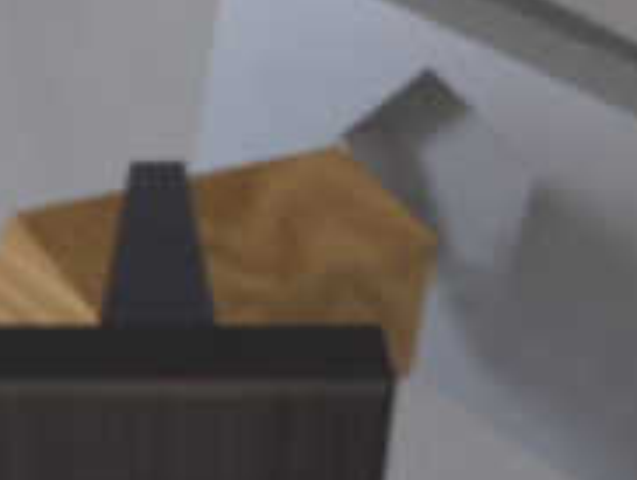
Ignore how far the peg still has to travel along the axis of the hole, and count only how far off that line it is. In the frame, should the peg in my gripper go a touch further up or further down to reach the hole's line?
up
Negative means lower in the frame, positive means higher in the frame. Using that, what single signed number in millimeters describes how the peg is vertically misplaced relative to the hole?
-5.3 mm
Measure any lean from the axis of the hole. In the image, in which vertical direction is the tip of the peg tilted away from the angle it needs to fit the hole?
Down
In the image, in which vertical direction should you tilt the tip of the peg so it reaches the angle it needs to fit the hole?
Up
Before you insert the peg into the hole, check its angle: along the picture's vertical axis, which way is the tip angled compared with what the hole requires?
Down
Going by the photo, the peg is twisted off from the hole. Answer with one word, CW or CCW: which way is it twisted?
CCW
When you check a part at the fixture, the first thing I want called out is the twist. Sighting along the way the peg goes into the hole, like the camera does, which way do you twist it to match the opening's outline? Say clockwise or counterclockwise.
clockwise
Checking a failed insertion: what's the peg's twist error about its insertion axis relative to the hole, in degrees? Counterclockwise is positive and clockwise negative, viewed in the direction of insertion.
8°
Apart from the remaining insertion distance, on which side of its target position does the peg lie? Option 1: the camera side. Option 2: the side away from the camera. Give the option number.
2
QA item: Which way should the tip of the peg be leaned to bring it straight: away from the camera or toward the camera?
The tip should be leaned 2° away from the camera.
